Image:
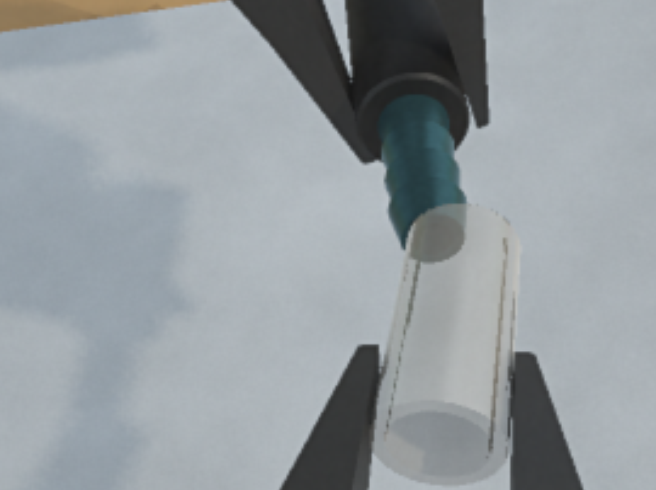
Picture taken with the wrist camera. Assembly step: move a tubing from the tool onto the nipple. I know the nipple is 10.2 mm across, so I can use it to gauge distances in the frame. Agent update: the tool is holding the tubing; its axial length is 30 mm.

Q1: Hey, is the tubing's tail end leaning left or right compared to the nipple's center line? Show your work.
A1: Leading end at (463, 246)
20 mm back along its center line: (447, 371)
If it were straight, that would be at (489, 372)
The difference has a component of 41.0 px left
At about 9.51 px/mm, that's 41.0 / 9.51 = 4.3 mm
Its tail end leans asin(4.3 / 20) = 12° that way, so its leading end points right
=> Left
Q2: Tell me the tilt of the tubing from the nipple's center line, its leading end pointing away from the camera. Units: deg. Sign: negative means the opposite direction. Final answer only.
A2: +2
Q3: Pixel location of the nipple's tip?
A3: (432, 239)
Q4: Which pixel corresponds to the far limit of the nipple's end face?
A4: (437, 262)
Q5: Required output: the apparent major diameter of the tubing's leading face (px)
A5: 114 px
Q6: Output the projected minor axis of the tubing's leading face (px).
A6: 85 px
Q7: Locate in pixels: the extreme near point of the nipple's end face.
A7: (427, 214)
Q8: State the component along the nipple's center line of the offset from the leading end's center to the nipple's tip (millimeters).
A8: 1.8 mm
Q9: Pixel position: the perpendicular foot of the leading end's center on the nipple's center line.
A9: (434, 249)
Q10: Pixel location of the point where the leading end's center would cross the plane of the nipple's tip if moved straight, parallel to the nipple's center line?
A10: (461, 236)
